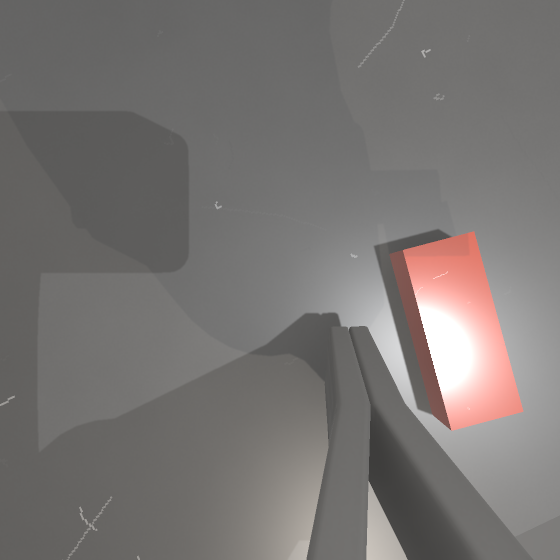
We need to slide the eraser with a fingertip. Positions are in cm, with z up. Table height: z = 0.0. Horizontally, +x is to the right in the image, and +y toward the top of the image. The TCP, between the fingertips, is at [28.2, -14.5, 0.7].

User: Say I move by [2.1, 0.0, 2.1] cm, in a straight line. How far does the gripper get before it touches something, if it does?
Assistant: All the way

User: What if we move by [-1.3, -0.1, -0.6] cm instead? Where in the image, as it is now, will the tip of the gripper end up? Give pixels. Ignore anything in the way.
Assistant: [301, 357]

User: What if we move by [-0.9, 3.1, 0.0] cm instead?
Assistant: [313, 253]

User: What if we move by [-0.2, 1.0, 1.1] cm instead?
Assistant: [344, 328]
